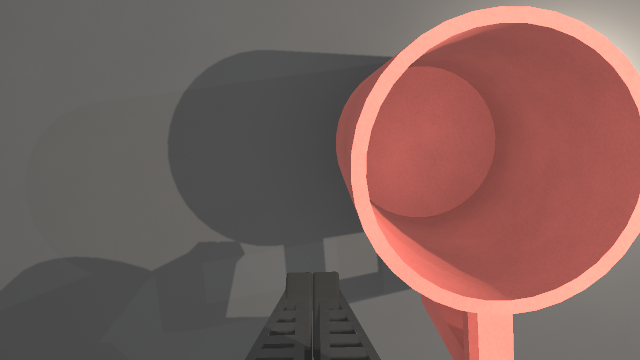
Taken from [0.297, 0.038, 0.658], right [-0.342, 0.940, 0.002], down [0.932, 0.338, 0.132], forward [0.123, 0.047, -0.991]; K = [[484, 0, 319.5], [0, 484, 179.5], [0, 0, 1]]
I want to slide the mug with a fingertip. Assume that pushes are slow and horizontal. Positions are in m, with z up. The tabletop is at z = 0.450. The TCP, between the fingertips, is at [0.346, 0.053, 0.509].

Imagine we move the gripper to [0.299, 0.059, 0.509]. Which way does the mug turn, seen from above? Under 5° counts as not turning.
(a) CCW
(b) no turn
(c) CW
c

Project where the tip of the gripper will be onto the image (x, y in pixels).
[380, 145]

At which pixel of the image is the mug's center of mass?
[444, 168]

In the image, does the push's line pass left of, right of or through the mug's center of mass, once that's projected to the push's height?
Left of it
